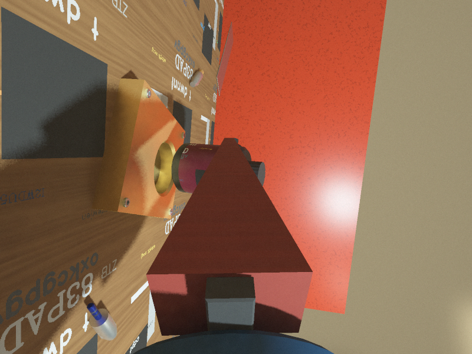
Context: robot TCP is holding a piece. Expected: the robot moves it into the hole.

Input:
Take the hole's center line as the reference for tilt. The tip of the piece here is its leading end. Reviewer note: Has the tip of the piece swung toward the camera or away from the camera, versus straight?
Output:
The tip has swung 14° away from the camera.
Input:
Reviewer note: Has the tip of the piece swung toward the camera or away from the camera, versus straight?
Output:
The tip has swung 14° away from the camera.
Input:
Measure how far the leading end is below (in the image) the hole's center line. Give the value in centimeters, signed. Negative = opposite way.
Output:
-0.19
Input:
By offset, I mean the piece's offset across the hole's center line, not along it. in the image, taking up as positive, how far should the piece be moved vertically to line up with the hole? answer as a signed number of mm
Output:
-1.9 mm
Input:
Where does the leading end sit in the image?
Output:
x=184, y=167
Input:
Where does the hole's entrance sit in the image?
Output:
x=166, y=168
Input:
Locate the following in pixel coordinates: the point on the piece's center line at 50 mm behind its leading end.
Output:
x=248, y=174
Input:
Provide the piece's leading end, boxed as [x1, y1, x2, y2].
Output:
[171, 145, 195, 189]
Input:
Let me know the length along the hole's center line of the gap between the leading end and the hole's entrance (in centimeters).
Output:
1.35 cm
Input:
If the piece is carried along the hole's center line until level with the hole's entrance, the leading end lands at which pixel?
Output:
x=166, y=165
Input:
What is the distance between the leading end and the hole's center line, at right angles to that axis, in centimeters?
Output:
0.19 cm
